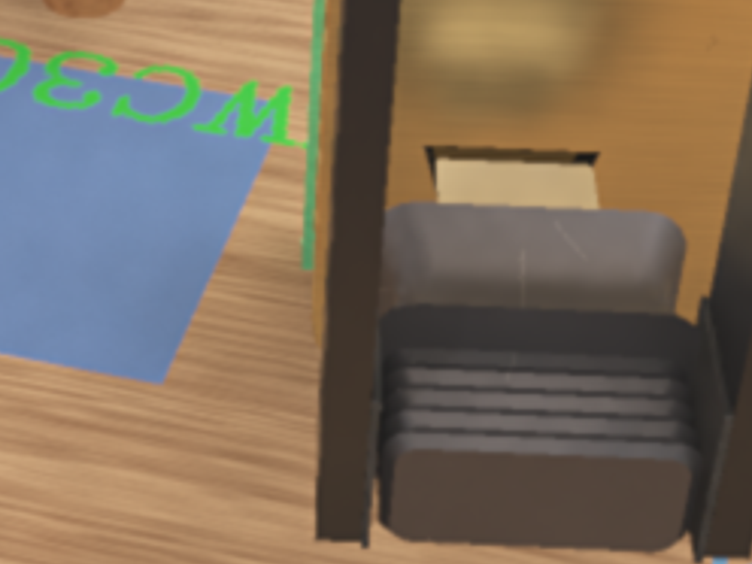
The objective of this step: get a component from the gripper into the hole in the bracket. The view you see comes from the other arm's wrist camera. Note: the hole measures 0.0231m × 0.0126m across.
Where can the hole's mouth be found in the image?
[507, 188]

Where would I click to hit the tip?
[510, 193]

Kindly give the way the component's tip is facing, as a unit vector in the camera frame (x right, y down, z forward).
[0.04, -0.62, 0.79]

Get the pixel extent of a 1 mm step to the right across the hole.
7.4

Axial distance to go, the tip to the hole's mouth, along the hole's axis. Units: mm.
12 mm

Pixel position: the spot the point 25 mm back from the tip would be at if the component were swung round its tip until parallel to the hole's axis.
[521, 315]

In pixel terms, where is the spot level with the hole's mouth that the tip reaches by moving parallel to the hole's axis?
[505, 140]

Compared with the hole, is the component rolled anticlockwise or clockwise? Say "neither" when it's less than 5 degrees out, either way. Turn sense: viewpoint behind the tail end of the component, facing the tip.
neither

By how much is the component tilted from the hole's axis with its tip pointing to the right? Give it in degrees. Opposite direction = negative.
0

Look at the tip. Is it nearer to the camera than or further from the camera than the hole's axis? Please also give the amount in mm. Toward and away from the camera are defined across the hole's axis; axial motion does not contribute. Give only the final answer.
Nearer, 8 mm

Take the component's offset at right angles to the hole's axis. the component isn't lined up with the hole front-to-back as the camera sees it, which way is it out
forward, toward the camera

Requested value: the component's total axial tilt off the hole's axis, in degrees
0 degrees
